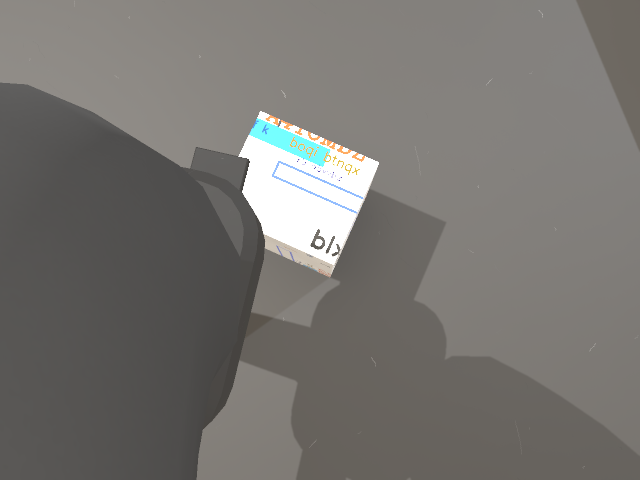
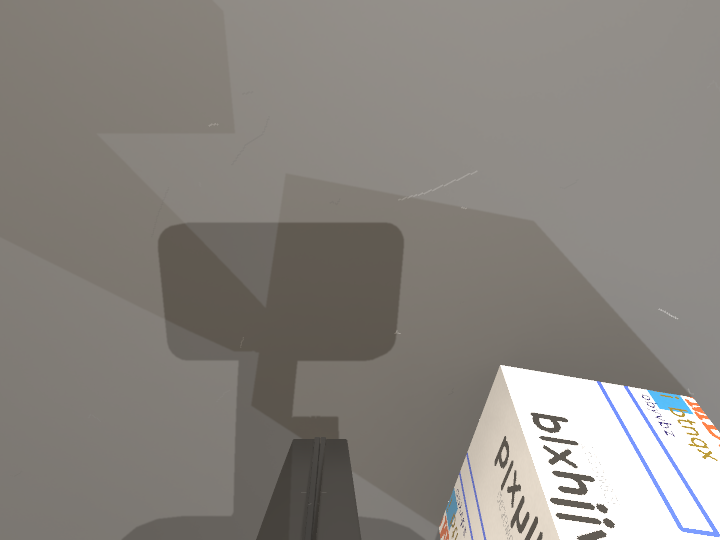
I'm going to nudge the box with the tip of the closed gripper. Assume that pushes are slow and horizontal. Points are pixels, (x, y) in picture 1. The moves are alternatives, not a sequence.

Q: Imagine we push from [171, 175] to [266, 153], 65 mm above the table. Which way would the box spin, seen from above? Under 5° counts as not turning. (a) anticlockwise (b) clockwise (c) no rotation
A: b

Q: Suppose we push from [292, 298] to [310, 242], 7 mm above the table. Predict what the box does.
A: It slides, and turns counterclockwise by about 15° (seen from above).

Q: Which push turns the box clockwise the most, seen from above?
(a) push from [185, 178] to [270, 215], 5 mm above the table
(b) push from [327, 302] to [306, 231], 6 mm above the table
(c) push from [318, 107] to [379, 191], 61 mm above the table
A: (c)

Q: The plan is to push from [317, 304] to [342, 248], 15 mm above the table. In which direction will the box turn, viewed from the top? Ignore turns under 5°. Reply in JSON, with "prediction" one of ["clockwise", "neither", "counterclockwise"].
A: {"prediction": "counterclockwise"}

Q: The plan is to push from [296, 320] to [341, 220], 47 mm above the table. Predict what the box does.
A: It slides, and turns counterclockwise by about 35° (seen from above).
